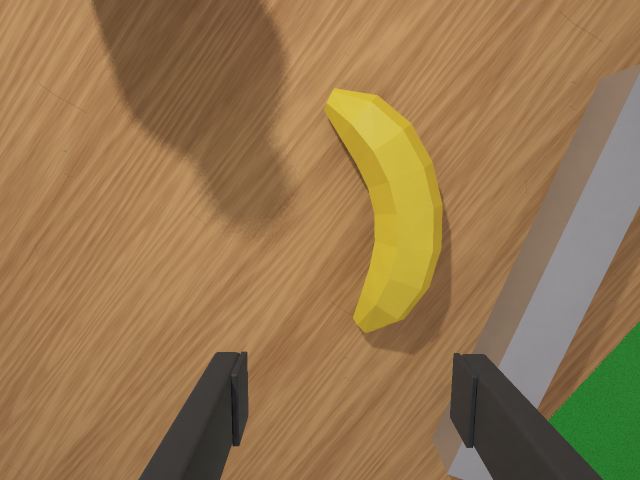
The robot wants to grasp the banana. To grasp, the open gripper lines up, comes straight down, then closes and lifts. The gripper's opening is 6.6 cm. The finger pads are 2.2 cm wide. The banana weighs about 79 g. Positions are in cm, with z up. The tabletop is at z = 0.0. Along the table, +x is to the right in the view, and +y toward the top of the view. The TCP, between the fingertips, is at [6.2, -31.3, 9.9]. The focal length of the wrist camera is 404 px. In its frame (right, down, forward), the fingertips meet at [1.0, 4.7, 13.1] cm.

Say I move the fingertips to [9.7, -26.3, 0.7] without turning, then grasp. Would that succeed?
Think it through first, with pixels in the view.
Open fingertips: [341, 209] and [465, 210]
Their height above the table: 0.7 cm
Way in: clear.
The fingers overlap it by 2.3 cm from their tips.
Width at the pads: 3.7 cm
Once gripped, the pads press on it about 5° from head-on.
Weight: about 79 g
Center of mass: [393, 211], 0.7 cm horizontally from the middle of where it's gripped
The pads can hold that.
Answer: Yes.

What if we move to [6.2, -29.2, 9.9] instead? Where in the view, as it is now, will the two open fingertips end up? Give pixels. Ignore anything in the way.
[246, 322] and [454, 324]

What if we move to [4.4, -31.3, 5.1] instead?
[227, 329] and [376, 330]
